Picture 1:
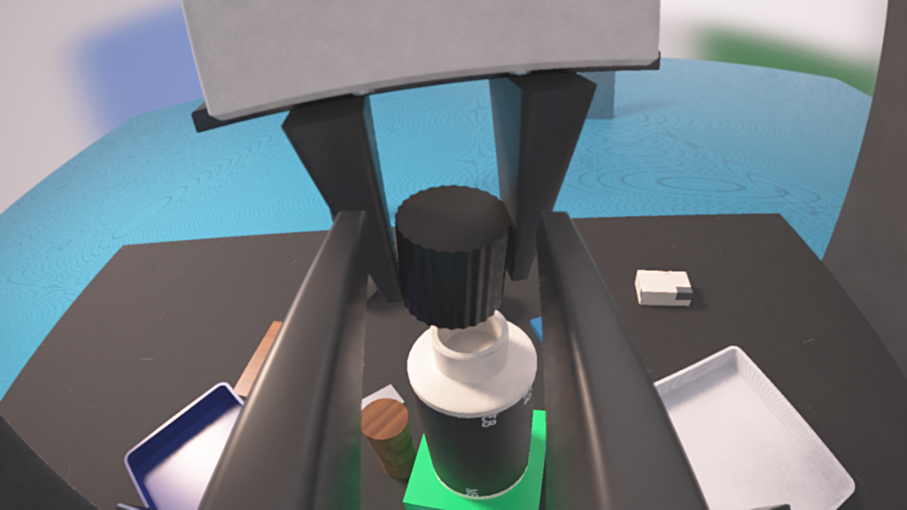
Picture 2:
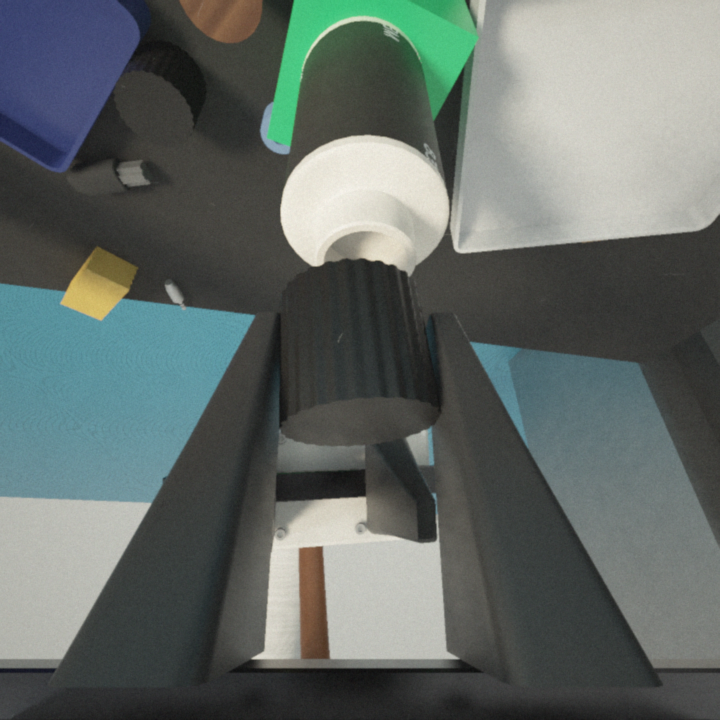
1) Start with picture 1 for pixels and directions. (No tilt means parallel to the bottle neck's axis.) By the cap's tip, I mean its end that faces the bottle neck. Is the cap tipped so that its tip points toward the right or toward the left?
Its tip points toward the left.
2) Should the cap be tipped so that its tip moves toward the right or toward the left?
Its tip should move toward the right.
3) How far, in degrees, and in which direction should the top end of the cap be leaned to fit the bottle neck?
5.3° to the left
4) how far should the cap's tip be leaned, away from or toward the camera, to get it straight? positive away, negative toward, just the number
-4.6°
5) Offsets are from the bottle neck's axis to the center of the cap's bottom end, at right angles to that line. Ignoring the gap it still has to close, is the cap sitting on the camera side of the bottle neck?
No
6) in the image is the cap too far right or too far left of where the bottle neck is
too far left
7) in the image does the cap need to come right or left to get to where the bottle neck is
right
